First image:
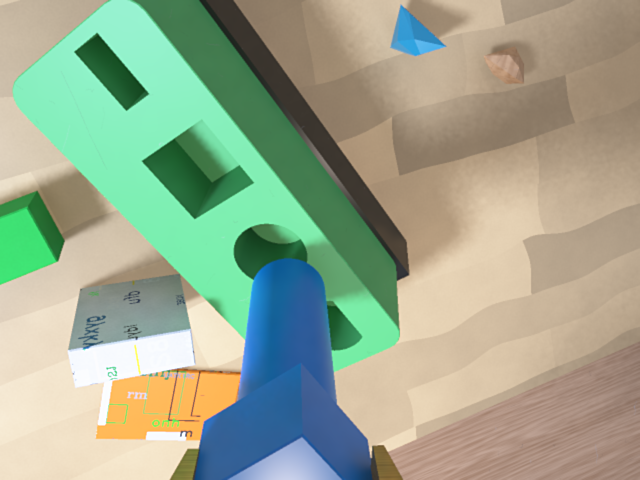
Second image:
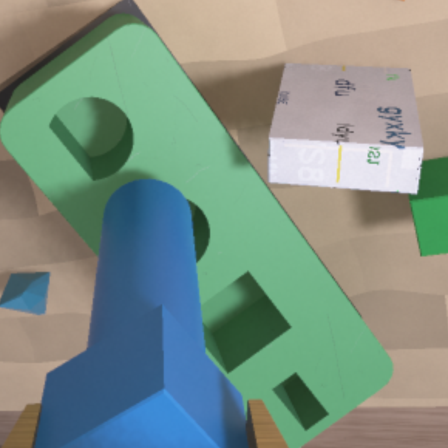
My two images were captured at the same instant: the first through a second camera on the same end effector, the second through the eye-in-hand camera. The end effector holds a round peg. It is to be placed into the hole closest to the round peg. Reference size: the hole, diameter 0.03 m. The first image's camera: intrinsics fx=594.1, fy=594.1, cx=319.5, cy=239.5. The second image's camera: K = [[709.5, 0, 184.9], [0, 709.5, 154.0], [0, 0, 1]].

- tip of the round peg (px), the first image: [288, 291]
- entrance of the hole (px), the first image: [270, 255]
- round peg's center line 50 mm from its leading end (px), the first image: [287, 367]
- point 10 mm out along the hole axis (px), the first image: [266, 270]
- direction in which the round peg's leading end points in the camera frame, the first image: [-0.04, -0.41, 0.91]
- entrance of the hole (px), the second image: [168, 236]
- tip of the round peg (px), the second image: [147, 218]
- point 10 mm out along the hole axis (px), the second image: [172, 247]
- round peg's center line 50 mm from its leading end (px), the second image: [146, 309]
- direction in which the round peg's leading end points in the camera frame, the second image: [-0.04, -0.41, 0.91]
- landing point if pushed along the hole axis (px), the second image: [144, 208]
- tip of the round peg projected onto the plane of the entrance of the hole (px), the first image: [290, 277]
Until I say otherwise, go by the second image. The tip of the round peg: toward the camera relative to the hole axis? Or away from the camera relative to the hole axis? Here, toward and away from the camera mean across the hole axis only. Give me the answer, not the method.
toward
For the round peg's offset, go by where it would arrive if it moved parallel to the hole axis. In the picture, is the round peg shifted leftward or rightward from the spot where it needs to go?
It's shifted leftward.
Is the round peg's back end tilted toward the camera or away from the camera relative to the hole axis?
away
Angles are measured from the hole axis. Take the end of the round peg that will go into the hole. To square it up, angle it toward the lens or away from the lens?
Away from the lens
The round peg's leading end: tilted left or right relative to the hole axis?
right
